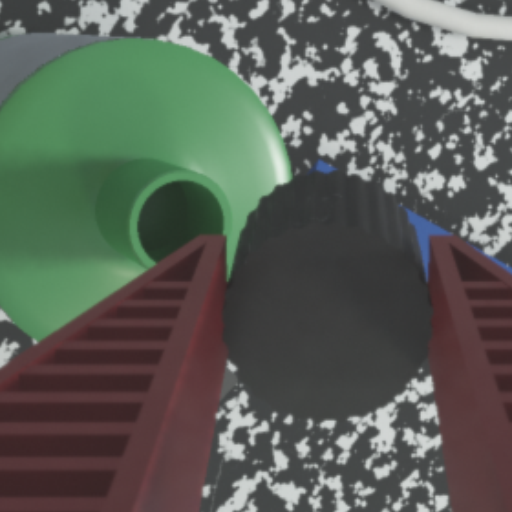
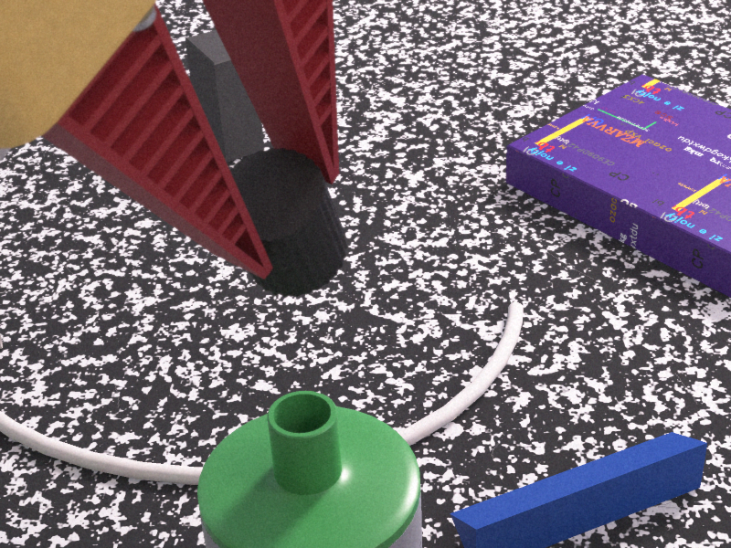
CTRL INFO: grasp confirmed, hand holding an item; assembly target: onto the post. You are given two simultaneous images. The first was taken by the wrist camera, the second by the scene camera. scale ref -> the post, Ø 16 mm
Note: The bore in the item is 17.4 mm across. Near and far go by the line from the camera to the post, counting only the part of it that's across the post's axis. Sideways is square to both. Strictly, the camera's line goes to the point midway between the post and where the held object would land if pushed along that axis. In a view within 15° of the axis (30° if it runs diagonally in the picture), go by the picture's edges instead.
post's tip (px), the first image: [181, 225]
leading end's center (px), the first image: [328, 259]
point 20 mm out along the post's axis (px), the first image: [228, 246]
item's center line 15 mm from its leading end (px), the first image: [327, 300]
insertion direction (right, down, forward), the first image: [-0.41, -0.12, 0.90]
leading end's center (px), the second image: [296, 251]
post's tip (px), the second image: [302, 413]
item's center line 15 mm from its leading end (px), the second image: [279, 213]
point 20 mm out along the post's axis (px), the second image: [295, 345]
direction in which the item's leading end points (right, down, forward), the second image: [0.19, 0.49, 0.85]
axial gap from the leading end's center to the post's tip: 41.5 mm
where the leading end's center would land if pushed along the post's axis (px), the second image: [310, 398]
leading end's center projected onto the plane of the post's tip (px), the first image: [213, 213]
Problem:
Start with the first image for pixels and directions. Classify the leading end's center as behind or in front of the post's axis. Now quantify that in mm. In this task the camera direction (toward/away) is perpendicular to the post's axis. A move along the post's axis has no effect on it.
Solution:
3.7 mm behind
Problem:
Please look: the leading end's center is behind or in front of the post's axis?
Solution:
behind
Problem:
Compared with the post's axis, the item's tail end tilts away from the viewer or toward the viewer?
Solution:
toward
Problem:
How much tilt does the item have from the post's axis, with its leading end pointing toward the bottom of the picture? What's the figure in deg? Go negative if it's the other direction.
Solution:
-17
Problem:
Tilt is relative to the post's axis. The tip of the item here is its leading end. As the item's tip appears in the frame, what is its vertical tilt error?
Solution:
Tip tilted up
